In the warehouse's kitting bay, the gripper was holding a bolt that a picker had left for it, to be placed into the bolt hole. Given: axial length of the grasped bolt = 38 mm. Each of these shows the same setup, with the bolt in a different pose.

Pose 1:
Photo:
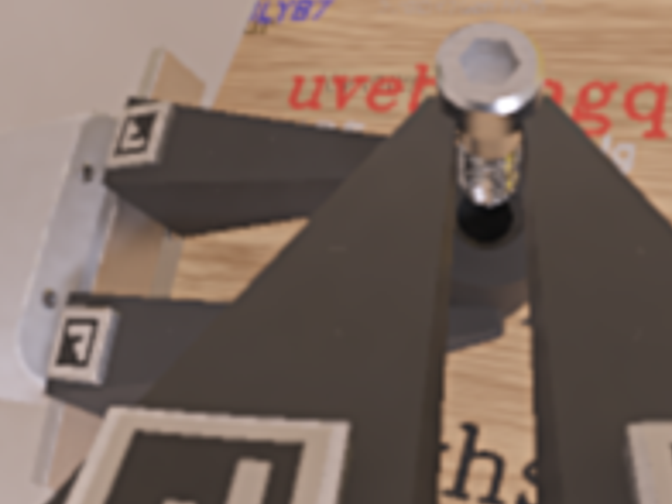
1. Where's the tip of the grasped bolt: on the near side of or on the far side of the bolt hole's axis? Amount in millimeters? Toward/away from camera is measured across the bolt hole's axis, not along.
far side, 3.1 mm
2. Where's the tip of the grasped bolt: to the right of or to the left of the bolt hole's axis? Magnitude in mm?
left, 0.9 mm
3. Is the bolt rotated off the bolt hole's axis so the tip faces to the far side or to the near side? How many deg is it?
far side, 2°
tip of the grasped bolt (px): [489, 179]

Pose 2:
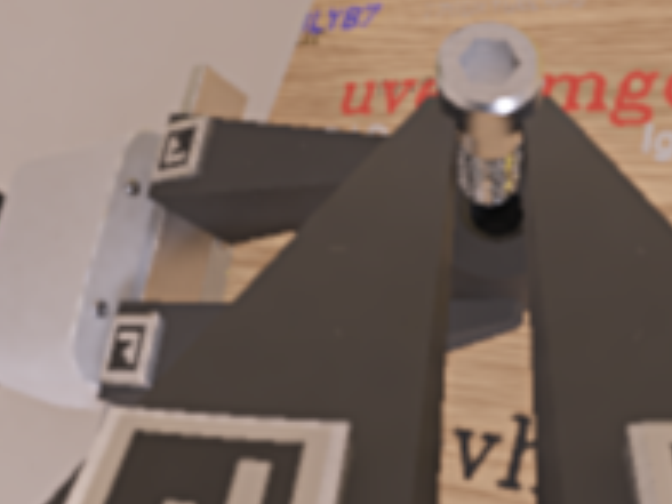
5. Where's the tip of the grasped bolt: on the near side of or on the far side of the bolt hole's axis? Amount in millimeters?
far side, 0.2 mm
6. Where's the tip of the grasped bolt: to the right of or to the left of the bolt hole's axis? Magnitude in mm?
left, 1.6 mm
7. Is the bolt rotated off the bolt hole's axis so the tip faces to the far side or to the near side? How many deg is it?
0°
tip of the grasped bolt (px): [489, 179]

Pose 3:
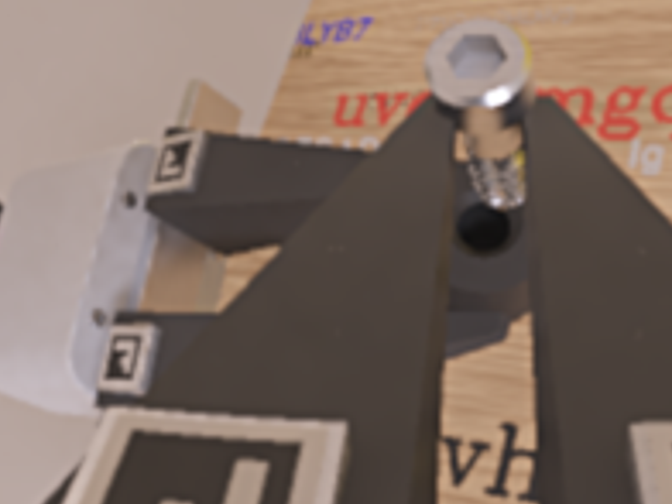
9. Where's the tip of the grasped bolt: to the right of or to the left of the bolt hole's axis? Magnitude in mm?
right, 3.5 mm
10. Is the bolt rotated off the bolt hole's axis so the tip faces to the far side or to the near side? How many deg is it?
near side, 2°
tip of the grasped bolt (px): [504, 183]

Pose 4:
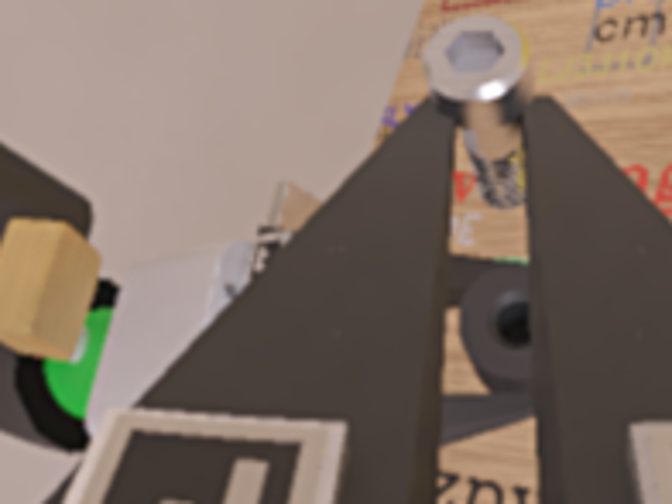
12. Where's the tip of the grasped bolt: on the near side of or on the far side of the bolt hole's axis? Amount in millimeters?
far side, 3.0 mm
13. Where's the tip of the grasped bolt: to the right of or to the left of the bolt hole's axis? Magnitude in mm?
right, 3.6 mm
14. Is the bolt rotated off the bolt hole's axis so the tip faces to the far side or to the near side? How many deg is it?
near side, 3°
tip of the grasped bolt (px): [506, 187]

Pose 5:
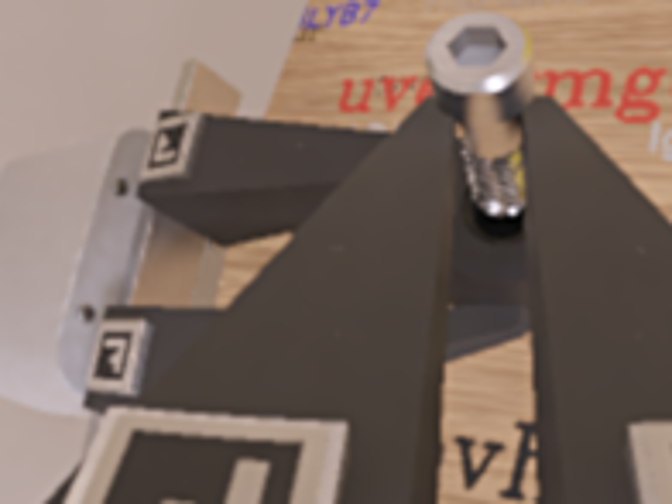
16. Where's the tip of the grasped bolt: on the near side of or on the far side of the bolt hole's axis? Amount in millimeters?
far side, 1.6 mm
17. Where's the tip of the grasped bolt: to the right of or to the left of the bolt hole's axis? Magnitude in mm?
0.0 mm
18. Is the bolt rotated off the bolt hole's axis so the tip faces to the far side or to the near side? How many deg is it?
near side, 8°
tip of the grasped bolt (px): [502, 191]

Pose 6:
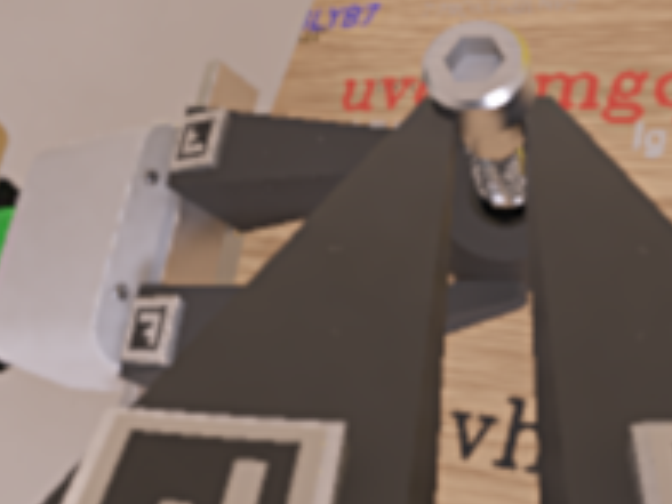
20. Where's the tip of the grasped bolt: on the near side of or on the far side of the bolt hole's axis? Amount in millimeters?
near side, 8.2 mm
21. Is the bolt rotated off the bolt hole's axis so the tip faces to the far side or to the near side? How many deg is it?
near side, 1°
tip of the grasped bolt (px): [507, 181]

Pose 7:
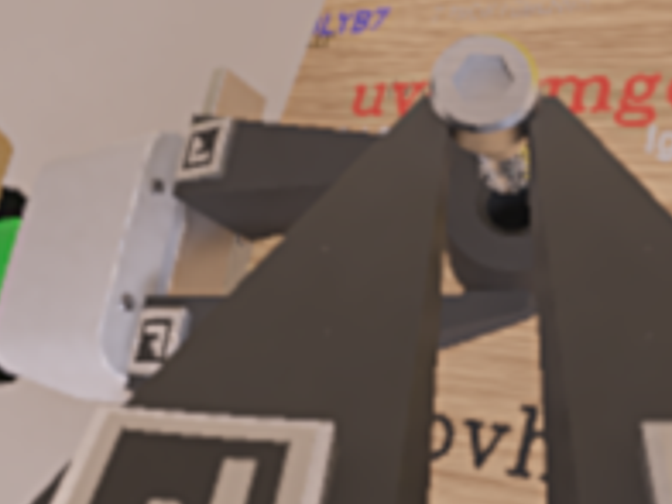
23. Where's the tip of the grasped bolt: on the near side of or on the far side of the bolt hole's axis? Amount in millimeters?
near side, 1.8 mm
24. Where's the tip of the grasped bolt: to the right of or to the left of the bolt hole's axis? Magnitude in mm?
left, 1.2 mm
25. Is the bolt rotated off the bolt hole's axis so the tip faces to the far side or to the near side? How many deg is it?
far side, 9°
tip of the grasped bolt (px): [508, 165]

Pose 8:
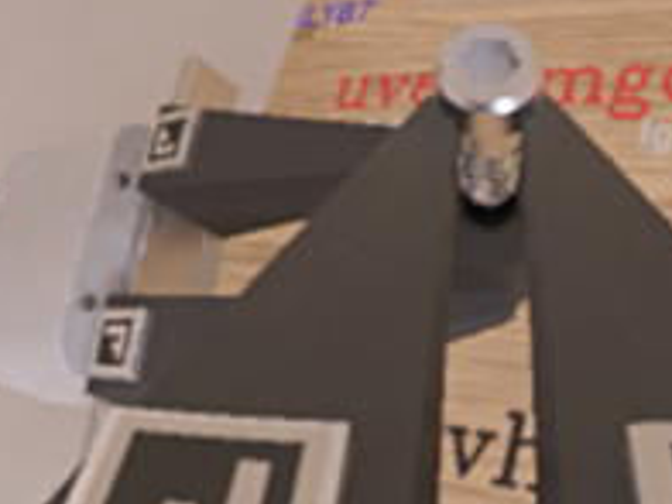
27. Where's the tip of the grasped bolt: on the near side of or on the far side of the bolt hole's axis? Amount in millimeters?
0.0 mm
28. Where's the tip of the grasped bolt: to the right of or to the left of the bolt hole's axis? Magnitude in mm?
0.0 mm
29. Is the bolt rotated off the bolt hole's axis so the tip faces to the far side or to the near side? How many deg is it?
0°
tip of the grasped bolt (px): [489, 179]
